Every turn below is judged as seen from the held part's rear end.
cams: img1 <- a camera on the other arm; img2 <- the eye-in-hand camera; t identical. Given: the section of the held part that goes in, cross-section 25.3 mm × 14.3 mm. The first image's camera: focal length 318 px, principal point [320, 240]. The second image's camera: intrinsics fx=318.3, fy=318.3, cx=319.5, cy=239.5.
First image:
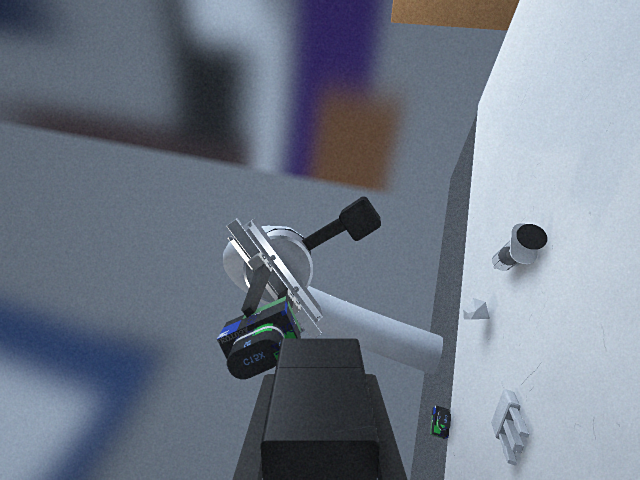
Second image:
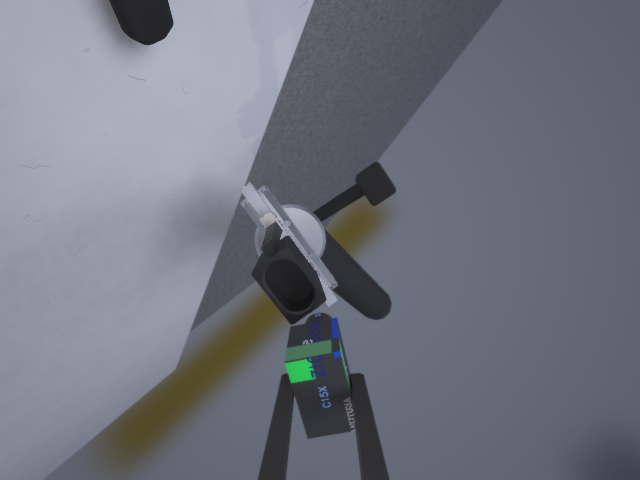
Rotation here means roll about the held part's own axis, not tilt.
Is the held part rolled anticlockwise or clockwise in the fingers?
Anticlockwise
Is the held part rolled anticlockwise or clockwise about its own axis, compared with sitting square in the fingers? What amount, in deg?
12° anticlockwise
